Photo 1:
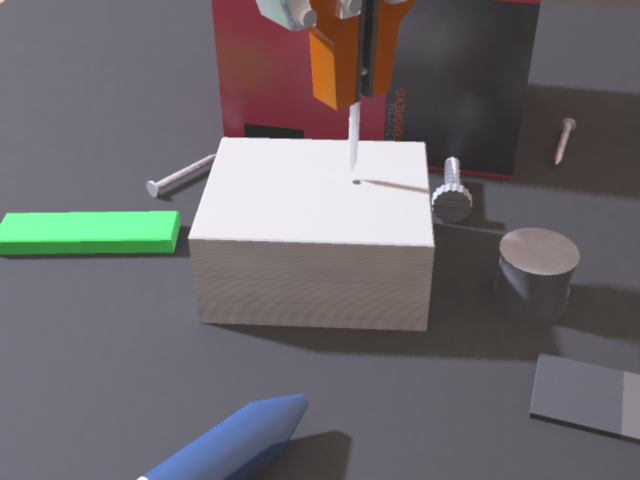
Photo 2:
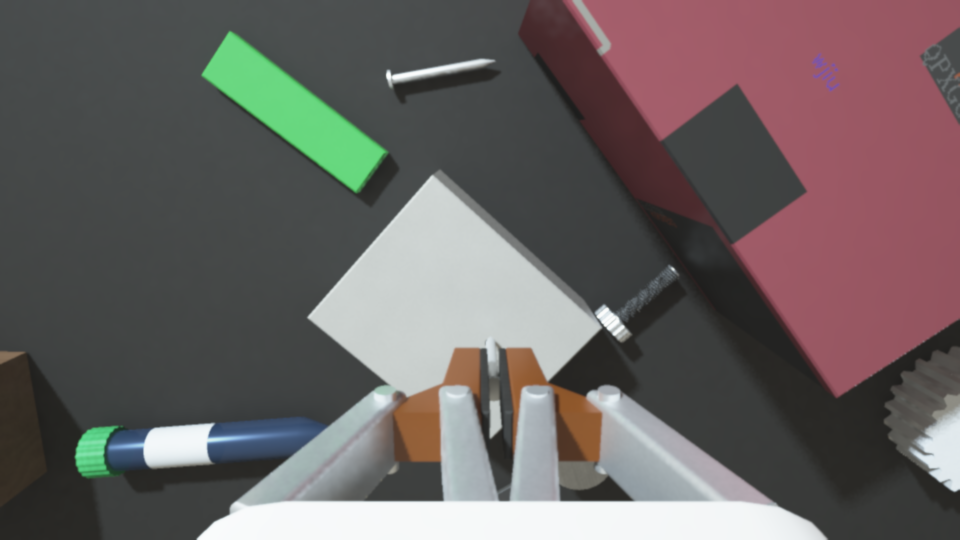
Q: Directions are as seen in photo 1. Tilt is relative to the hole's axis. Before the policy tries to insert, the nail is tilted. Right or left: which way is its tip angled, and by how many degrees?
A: Left, 2 degrees
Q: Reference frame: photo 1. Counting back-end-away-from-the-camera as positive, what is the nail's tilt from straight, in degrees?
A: -2 degrees
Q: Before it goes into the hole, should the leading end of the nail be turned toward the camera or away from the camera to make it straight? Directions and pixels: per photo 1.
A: toward
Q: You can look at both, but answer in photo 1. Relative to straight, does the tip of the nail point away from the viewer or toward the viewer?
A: away
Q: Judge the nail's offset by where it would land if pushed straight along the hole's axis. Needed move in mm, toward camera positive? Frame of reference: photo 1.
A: 2 mm
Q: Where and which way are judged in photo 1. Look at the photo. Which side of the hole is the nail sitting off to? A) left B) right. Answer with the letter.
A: A
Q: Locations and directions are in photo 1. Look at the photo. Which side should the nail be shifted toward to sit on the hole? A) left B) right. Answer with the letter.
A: B
